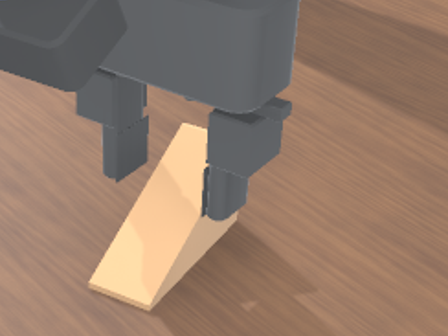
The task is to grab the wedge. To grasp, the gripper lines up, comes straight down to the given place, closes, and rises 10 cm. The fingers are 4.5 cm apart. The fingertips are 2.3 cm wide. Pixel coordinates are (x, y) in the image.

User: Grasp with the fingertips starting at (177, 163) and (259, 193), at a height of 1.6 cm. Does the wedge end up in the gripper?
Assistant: Yes
